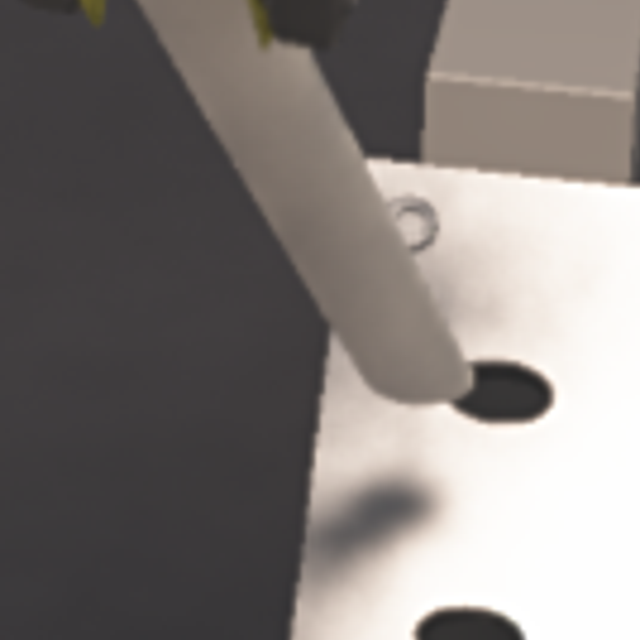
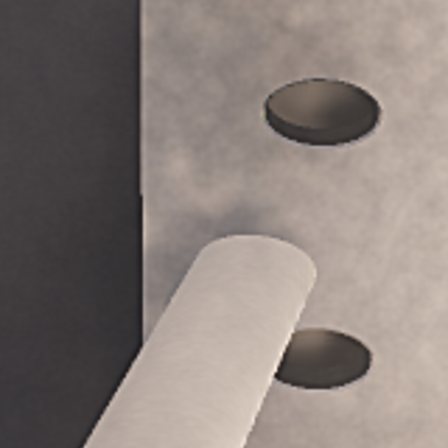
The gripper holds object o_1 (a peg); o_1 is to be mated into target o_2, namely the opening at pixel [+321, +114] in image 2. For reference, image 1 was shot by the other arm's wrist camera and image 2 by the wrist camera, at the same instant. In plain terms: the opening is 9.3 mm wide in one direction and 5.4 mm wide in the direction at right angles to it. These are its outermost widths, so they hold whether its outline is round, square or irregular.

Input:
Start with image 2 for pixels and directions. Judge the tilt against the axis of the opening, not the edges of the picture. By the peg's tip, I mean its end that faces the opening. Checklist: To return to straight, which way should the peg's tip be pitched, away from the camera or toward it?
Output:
The tip should be pitched 2° toward the camera.

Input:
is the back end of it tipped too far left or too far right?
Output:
left

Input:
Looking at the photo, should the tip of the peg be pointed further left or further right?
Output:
It should be pointed further left.

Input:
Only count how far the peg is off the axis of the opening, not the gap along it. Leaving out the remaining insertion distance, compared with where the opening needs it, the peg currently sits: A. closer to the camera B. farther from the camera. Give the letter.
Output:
B

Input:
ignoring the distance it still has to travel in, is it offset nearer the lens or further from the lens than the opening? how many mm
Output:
further from the lens, 6.0 mm

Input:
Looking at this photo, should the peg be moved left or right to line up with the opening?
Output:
It should be moved right.
